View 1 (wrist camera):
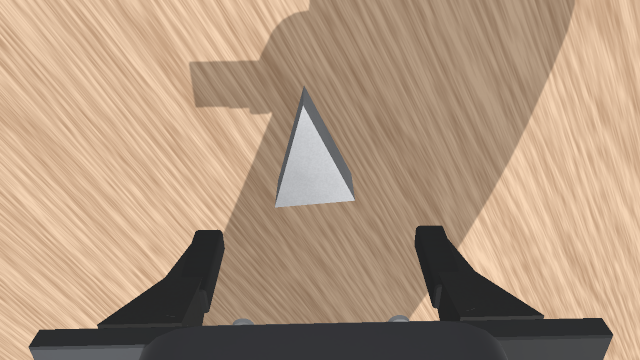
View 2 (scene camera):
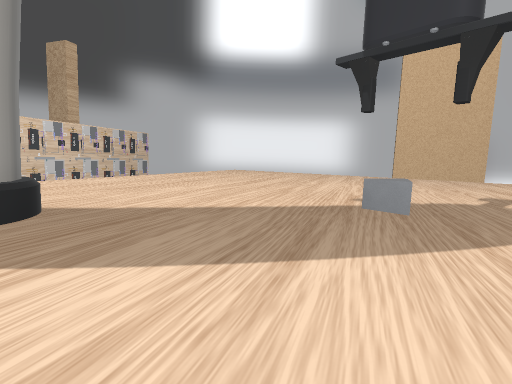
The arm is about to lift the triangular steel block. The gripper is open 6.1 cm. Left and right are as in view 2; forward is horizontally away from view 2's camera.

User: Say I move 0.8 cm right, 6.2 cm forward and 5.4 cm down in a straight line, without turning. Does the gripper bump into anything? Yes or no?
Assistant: No
